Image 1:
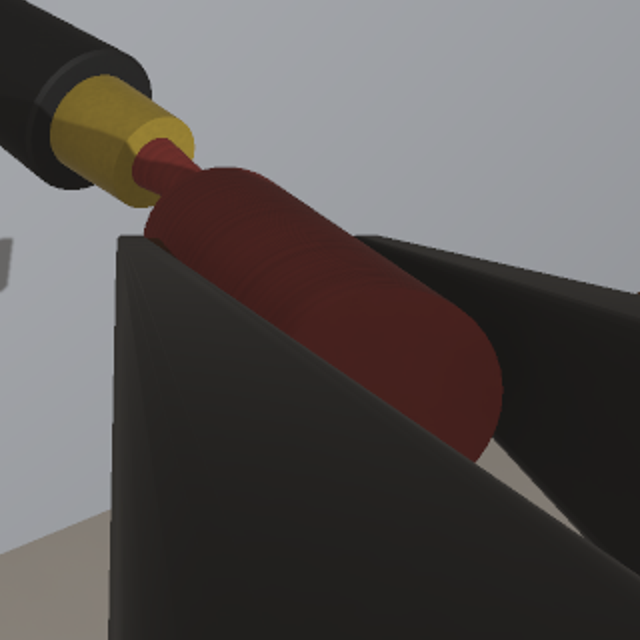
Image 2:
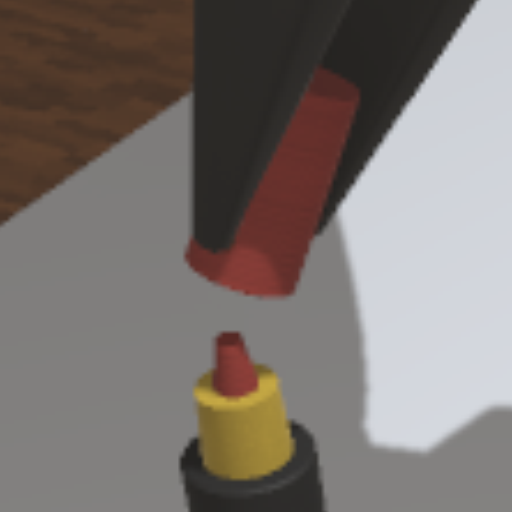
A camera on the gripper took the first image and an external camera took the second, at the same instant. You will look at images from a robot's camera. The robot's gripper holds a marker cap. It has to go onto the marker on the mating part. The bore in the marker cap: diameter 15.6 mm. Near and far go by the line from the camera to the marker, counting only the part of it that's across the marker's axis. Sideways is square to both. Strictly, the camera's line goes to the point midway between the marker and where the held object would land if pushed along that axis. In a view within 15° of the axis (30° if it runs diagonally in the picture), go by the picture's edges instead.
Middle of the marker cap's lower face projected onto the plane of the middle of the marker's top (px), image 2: (248, 321)
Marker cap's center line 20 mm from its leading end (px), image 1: (302, 322)
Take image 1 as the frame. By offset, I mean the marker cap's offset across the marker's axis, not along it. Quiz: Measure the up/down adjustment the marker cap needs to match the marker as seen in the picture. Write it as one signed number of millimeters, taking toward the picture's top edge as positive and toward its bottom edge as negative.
+3.5 mm
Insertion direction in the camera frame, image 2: [0.00, 0.81, 0.59]
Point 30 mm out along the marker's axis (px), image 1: (427, 342)
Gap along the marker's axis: 9.0 mm
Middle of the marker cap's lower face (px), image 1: (220, 243)
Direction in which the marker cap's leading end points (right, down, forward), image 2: [-0.37, 0.88, 0.32]
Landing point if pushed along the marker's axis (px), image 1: (166, 205)
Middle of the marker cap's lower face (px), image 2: (240, 273)
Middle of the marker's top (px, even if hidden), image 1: (202, 194)
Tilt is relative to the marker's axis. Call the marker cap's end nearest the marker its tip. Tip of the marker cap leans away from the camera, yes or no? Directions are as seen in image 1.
Yes
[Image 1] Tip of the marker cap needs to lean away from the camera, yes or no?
No
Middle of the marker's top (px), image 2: (228, 339)
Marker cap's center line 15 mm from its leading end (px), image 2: (268, 186)
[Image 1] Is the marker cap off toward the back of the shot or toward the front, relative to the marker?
Toward the front
